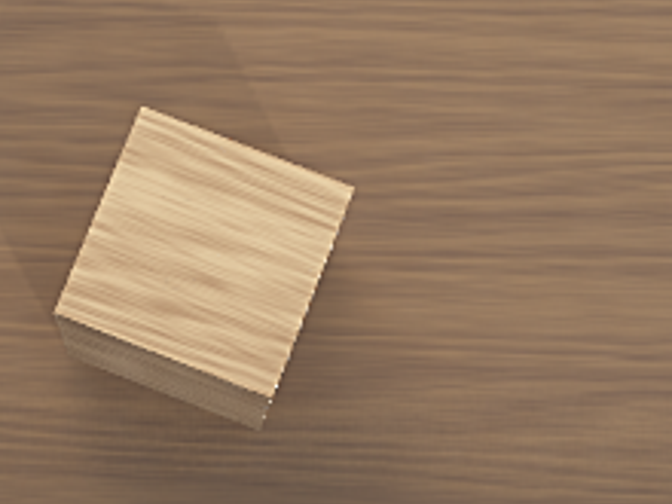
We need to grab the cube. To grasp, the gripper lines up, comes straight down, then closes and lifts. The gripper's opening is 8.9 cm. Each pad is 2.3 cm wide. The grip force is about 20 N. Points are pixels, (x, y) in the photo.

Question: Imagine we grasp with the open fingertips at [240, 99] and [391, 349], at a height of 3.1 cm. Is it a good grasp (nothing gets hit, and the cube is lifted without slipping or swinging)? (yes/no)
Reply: no
